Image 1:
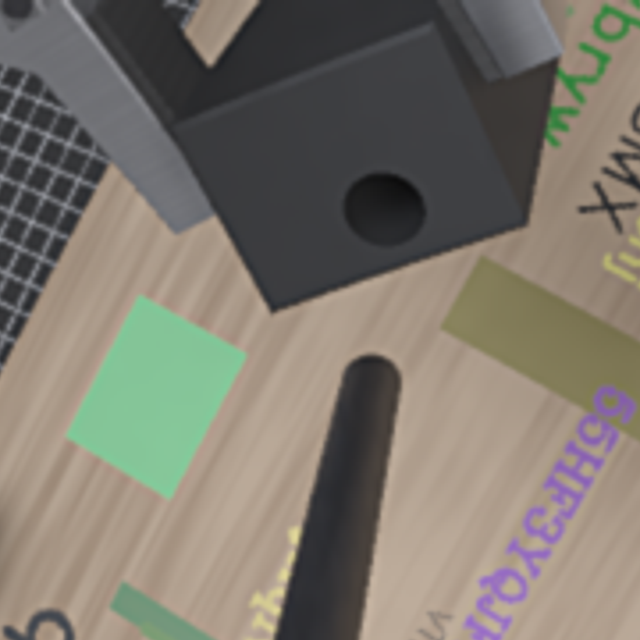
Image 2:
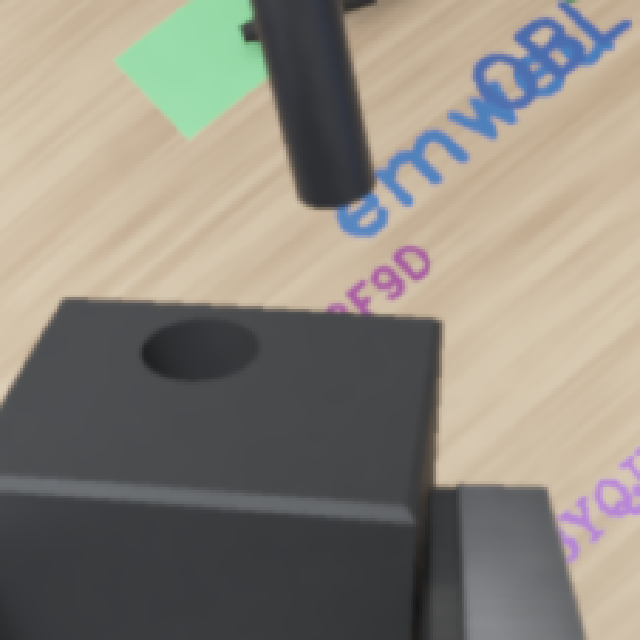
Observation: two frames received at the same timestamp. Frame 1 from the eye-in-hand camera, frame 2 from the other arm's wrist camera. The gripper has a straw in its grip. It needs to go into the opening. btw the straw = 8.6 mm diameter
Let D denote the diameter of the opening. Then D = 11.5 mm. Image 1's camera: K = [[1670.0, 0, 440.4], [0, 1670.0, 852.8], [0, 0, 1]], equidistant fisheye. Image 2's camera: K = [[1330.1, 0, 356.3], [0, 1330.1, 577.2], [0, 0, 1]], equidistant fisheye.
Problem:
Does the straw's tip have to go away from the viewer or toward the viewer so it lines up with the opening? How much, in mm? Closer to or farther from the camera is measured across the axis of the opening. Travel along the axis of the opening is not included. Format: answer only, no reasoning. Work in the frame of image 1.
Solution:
Toward, 23 mm

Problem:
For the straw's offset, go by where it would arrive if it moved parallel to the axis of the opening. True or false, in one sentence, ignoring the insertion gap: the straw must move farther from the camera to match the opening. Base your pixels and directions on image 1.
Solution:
False, it must not move farther from the camera.

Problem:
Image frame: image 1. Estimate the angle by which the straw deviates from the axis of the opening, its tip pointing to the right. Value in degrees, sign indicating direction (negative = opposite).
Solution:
-1

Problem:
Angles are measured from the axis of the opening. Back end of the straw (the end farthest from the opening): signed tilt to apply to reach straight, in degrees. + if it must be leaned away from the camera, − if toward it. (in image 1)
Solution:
12°

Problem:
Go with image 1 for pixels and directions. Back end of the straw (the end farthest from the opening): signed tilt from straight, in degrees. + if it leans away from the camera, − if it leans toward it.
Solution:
-12°
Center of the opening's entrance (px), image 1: (384, 209)
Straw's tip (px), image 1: (371, 382)
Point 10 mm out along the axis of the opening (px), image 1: (372, 241)
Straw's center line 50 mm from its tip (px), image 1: (340, 527)
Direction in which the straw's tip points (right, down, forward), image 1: [0.03, -0.58, 0.81]
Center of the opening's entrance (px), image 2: (199, 348)
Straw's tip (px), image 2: (336, 186)
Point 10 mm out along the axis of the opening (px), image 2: (193, 257)
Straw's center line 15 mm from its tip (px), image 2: (308, 62)
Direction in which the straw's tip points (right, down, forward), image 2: [0.17, 0.64, 0.75]
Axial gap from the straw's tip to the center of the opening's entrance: 8 mm
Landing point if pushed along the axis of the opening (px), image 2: (336, 253)
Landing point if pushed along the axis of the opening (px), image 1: (380, 354)
